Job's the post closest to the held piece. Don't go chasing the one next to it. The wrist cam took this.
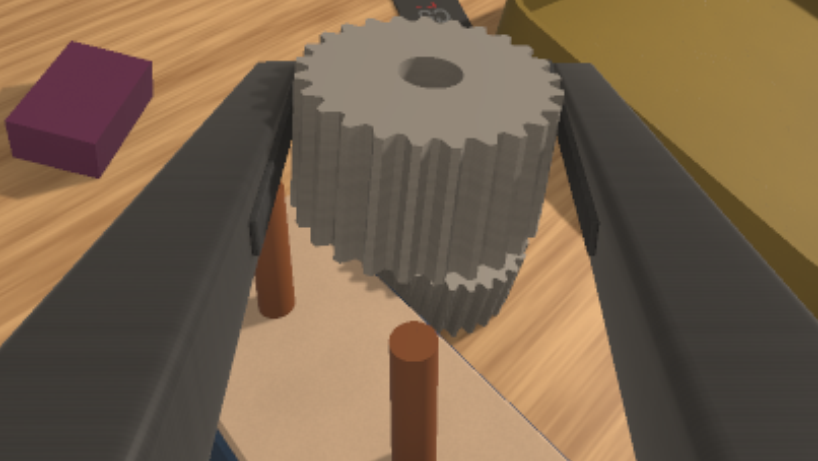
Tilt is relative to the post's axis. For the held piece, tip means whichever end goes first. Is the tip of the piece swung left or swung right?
It's swung left.
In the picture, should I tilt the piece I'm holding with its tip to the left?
No
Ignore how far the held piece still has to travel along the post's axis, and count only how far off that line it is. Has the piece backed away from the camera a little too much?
No
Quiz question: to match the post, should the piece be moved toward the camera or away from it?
Away from it
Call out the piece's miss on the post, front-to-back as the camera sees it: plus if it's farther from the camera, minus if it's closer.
-1.0 mm
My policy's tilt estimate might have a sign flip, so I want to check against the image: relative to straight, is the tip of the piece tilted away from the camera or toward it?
The tip is tilted toward the camera.
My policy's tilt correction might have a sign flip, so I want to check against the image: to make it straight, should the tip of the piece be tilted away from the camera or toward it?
The tip should be tilted away from the camera.
